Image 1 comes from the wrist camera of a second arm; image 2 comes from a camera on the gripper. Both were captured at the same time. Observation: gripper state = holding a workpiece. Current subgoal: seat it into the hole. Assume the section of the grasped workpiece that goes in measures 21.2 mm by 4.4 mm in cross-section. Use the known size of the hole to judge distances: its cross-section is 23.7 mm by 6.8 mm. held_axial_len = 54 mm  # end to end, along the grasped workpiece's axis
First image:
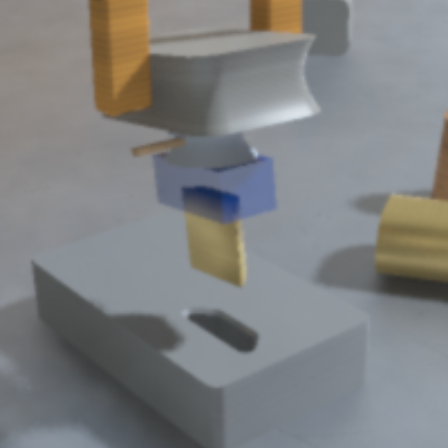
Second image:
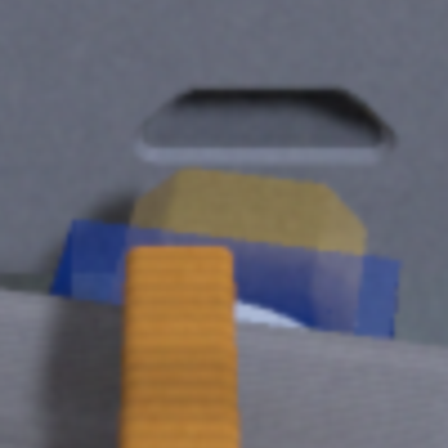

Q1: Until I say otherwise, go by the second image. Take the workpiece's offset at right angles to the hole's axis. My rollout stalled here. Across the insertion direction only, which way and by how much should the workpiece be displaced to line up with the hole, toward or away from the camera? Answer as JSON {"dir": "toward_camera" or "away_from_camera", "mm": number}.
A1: {"dir": "away_from_camera", "mm": 1}
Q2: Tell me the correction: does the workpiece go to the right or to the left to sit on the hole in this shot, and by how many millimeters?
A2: To the right, 1 millimeter
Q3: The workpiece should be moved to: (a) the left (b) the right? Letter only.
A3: b
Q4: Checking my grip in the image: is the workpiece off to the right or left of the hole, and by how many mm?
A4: Left, 1 mm
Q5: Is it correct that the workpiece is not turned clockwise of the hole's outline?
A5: No
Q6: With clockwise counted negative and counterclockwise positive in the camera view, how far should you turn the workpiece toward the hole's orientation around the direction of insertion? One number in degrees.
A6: +3°
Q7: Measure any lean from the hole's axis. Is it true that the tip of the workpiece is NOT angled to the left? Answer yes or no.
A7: yes
